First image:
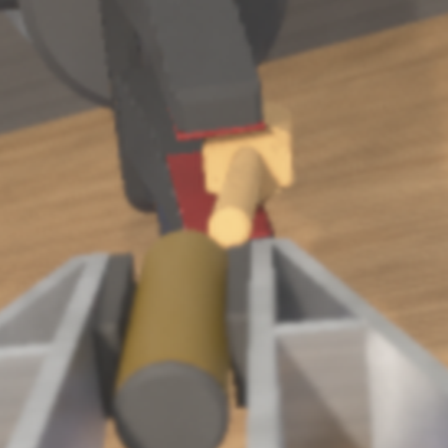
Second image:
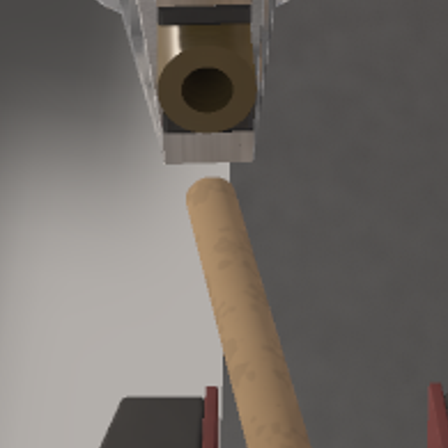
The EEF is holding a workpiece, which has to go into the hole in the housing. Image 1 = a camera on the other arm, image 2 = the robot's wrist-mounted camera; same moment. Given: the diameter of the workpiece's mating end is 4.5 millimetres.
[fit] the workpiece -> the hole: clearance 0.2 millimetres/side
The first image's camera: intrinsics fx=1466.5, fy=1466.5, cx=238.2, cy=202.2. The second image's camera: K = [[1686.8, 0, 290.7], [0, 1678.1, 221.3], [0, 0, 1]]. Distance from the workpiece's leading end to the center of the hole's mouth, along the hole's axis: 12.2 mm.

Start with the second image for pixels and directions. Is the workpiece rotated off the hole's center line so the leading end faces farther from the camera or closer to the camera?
closer

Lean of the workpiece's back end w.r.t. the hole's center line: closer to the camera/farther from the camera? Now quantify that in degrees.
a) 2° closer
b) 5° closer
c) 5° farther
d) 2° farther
d

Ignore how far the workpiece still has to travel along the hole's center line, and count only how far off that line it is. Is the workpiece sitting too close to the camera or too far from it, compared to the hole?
Too far

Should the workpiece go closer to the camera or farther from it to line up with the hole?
Closer

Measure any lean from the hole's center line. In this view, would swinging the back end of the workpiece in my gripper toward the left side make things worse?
No

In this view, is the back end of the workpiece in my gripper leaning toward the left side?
No

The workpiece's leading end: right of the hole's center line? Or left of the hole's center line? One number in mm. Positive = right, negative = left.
-0.3

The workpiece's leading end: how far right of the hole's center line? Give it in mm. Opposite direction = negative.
-0.3
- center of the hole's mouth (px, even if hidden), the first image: (187, 274)
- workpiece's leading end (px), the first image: (229, 229)
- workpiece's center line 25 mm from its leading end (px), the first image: (240, 186)
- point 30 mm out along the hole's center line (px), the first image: (197, 185)
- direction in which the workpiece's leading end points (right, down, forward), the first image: [-0.05, 0.20, -0.98]
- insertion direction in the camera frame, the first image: [-0.01, 0.31, -0.95]
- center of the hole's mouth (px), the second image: (207, 90)
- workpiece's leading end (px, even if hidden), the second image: (209, 194)
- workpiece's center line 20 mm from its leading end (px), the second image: (246, 330)
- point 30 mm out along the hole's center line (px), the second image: (217, 267)
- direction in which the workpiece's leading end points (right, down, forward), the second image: [-0.19, -0.56, 0.81]
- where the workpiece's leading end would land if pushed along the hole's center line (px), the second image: (206, 127)
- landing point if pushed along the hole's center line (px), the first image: (227, 269)

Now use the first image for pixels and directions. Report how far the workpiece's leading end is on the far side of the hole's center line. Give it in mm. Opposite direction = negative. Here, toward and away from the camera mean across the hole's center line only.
-0.9

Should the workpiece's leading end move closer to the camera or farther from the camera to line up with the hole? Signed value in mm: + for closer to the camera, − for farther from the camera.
-0.9

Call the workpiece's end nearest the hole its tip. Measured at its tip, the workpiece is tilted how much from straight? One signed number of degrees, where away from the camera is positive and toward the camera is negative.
-7°
